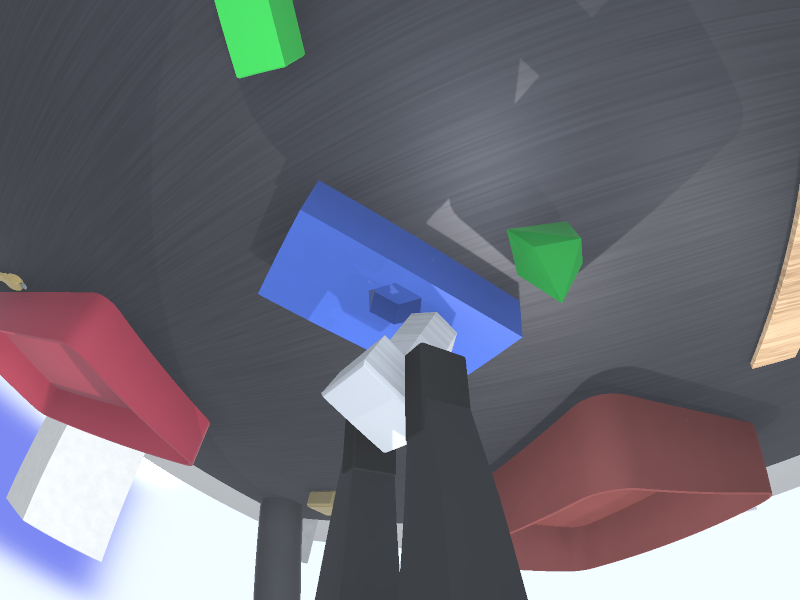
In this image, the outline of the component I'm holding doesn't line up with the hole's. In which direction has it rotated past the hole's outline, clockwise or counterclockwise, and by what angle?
Clockwise, 3°.
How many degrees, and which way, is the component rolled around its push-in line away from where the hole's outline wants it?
3° clockwise.
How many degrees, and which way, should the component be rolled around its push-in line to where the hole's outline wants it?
3° counterclockwise.
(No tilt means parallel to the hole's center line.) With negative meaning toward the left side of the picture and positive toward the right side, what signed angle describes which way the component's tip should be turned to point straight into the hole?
-19°
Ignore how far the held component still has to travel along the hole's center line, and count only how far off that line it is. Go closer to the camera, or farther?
Closer.
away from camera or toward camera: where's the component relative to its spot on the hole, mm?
away from camera, 7.1 mm
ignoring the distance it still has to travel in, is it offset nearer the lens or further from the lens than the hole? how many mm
further from the lens, 7.1 mm
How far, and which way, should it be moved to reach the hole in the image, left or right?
13.6 mm left
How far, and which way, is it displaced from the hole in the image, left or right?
13.6 mm right
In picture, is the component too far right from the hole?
Yes
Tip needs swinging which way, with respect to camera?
Toward the camera.
